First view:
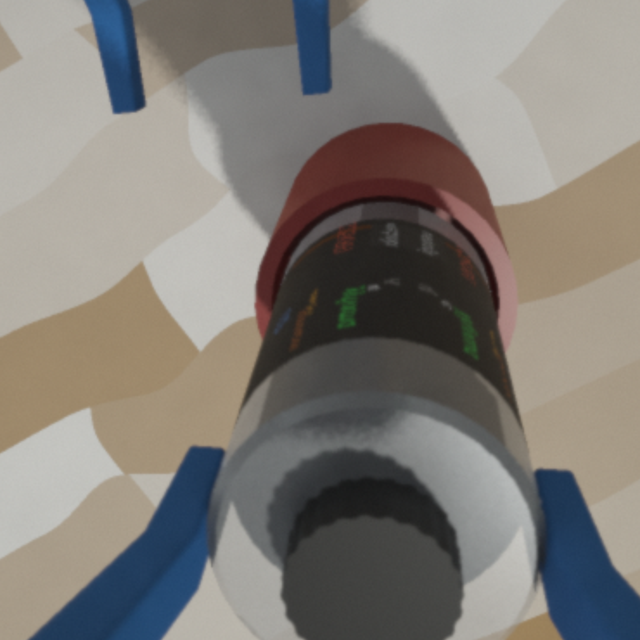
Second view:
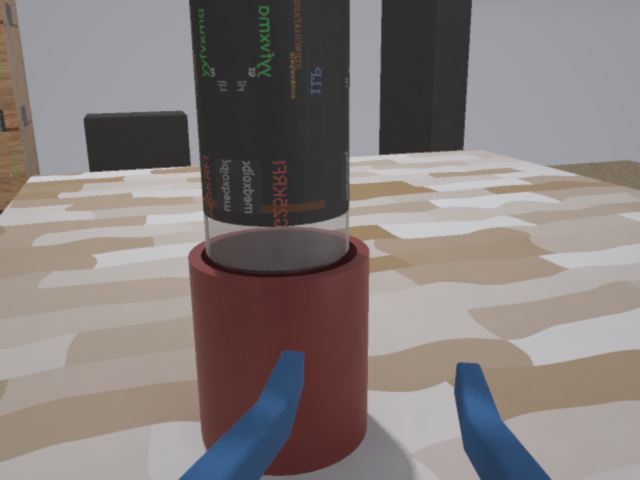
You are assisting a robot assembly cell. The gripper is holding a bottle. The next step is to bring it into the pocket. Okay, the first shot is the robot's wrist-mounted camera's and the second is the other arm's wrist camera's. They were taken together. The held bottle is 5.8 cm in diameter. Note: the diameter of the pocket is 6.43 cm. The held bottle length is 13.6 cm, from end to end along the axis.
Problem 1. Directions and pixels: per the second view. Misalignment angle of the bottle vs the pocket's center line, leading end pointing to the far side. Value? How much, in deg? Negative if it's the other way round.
0
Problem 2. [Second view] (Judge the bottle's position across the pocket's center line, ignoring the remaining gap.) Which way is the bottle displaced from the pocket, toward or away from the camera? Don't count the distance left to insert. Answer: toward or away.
toward
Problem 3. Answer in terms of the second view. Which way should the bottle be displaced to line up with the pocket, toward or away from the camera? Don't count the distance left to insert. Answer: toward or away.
away
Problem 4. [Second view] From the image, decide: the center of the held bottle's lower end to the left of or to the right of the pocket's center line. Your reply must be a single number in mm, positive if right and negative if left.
-0.6
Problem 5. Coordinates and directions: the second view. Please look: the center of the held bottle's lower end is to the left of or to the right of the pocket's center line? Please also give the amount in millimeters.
left, 0.6 mm
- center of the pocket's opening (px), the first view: (384,305)
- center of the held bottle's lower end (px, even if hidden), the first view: (384,299)
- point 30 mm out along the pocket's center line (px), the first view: (382,346)
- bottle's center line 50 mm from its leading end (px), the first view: (381,372)
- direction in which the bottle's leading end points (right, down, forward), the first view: [0.11, -0.31, 0.94]
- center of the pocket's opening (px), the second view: (279,250)
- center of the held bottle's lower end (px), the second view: (278,251)
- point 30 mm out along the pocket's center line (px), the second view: (277,178)
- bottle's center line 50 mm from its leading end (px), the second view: (274,128)
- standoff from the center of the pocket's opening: 0.2 mm
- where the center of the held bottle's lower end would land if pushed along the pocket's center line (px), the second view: (278,251)
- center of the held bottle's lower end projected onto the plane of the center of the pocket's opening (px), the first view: (384,299)
